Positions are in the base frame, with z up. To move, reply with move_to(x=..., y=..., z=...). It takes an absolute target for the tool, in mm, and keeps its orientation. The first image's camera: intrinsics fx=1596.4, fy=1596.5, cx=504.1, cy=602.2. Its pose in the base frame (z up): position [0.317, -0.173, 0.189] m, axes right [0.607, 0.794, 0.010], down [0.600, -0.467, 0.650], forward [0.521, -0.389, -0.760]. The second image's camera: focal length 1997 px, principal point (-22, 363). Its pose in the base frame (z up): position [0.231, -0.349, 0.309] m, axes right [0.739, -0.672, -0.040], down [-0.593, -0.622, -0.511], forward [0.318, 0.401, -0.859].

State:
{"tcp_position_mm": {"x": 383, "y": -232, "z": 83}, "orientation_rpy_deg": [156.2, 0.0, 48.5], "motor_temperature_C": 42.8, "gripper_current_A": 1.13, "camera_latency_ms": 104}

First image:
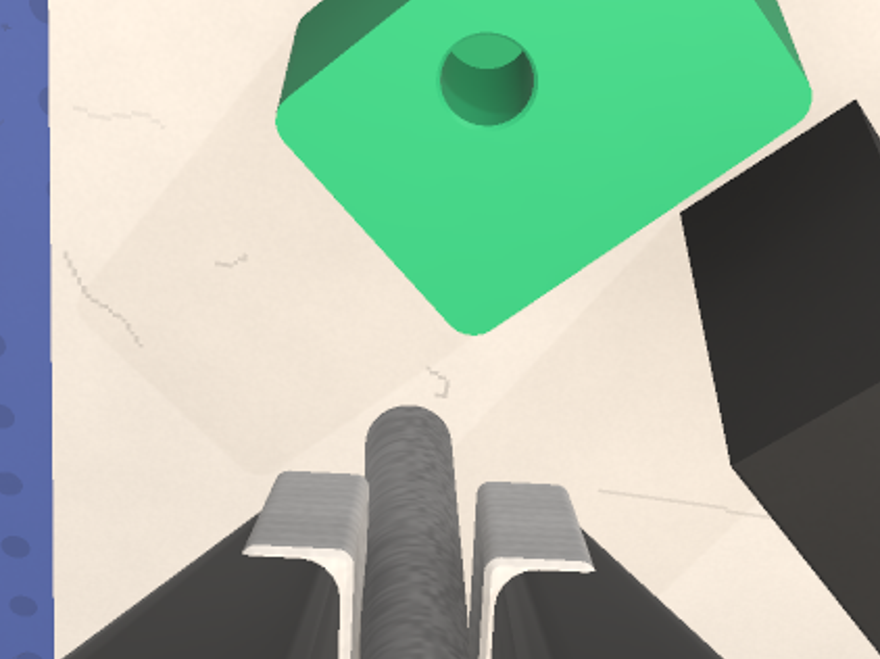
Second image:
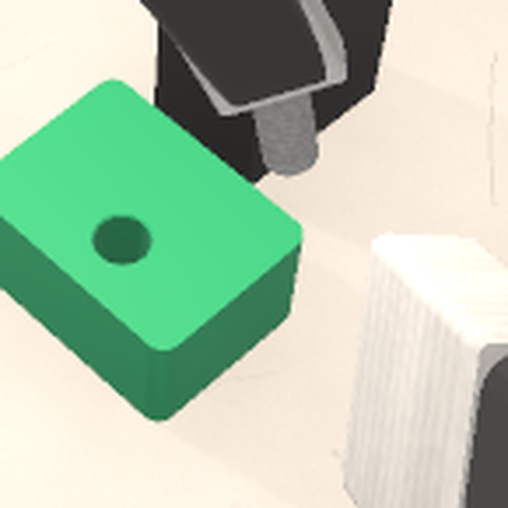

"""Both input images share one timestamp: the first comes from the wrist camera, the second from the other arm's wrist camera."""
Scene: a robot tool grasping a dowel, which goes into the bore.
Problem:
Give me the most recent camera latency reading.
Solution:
104 ms

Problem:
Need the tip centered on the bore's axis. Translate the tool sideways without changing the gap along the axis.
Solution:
move_to(x=368, y=-210, z=83)
